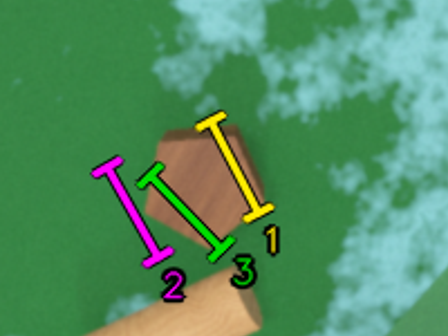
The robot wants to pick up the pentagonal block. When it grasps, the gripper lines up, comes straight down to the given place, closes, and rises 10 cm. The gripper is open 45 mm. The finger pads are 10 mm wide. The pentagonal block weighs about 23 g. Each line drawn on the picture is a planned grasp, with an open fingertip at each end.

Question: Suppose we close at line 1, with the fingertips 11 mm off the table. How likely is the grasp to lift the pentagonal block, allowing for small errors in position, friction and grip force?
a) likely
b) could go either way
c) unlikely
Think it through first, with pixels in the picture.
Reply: Open fingertips: (210, 121) and (258, 212)
Way in: clear.
The fingers overlap it by 13 mm from their tips.
Width at the pads: 37 mm
Once gripped, the pads press on it about 20° from head-on.
Weight: about 23 g
Center of mass: (204, 181), 14 mm horizontally from the middle of where it's gripped
The pads can hold that.
Answer: a
